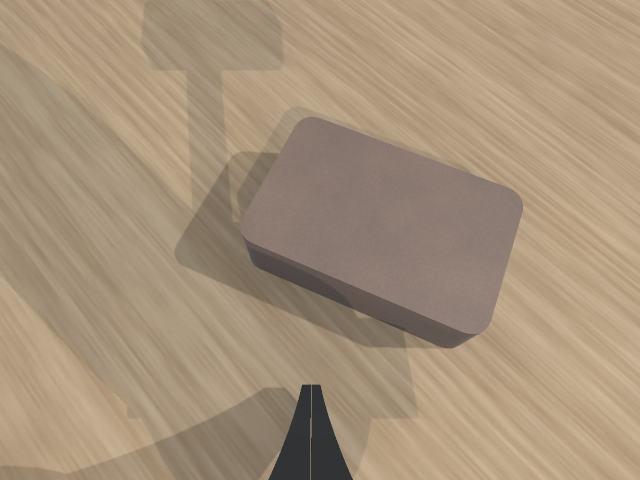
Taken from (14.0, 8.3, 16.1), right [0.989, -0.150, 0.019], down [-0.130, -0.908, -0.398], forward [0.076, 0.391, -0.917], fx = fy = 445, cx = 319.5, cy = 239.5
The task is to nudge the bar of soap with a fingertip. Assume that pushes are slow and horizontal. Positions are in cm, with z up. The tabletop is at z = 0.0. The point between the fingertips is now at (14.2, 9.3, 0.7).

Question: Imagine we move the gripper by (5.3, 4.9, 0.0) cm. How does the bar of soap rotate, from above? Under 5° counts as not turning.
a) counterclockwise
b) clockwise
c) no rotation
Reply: a
